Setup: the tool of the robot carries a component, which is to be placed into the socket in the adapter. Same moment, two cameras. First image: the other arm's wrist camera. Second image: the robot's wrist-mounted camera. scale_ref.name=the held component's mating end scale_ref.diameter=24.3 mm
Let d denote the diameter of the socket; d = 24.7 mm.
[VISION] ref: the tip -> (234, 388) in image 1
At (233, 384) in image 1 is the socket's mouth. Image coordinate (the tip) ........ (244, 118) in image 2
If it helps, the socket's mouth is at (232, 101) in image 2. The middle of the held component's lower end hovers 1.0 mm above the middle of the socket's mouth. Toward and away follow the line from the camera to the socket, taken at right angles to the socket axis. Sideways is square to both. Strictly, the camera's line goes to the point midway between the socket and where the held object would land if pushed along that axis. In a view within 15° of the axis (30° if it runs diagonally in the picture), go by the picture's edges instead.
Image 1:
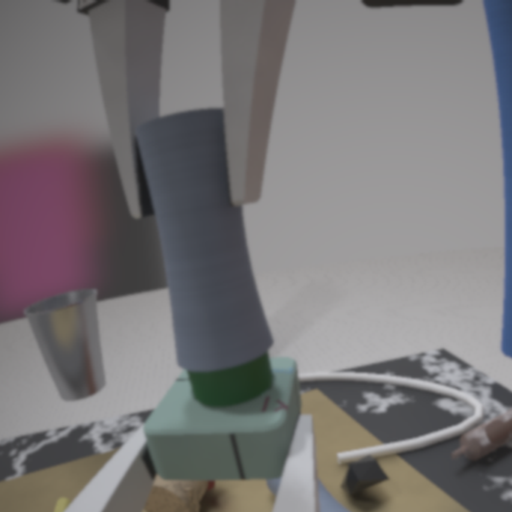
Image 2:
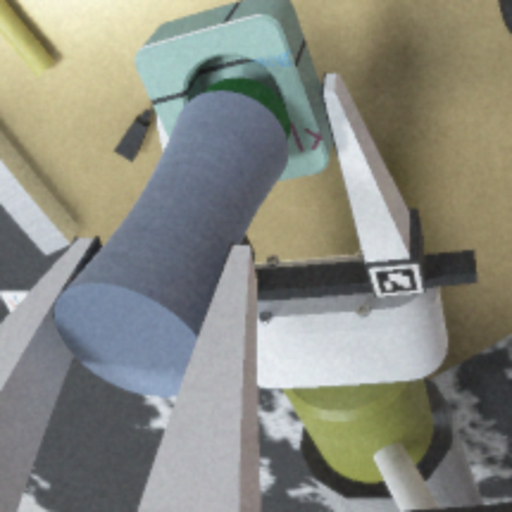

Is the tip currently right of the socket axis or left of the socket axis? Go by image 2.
Right
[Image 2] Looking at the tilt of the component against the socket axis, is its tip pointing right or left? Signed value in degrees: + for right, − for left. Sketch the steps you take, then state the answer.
Tip at (244, 118)
50 mm back along its center line: (174, 250)
If it were straight, that would be at (188, 251)
The difference has a component of 13.0 px left
At about 5.16 px/mm, that's 13.0 / 5.16 = 2.5 mm
Its tail end leans asin(2.5 / 50) = 3° that way, so its tip points right
So: 3
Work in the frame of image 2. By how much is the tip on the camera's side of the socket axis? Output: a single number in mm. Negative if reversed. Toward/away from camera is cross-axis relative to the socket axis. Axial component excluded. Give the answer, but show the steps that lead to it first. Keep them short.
Image 2: tip at (244, 118), socket at (232, 101)
Image 1: tip at (234, 388), socket at (233, 384)
Let g be the gap along the axis, d the offset away from image 2's camera, and s the offset to the right in image 2
s ≈ 4.4 mm
In image 2 it looks 2.5 mm out along the axis: 0.54 g + 0.84 d - 0.02 s = 2.5
In image 1 it looks -1.2 mm out along the axis: 0.91 g - 0.2 d - 0.36 s = -1.2
Solving: g = 1.0 mm, d = 2.5 mm
So: -2.5
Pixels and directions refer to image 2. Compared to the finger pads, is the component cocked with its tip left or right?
Right
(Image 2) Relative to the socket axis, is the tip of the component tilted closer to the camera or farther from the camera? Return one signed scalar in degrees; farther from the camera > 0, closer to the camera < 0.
-2
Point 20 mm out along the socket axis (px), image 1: (222, 320)
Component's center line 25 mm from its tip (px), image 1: (215, 304)
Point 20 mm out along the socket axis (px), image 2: (212, 145)
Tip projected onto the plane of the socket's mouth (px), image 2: (245, 116)
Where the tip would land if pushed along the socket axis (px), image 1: (234, 391)
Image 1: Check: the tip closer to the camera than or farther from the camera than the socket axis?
Closer
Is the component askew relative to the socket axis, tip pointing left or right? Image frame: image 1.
Right
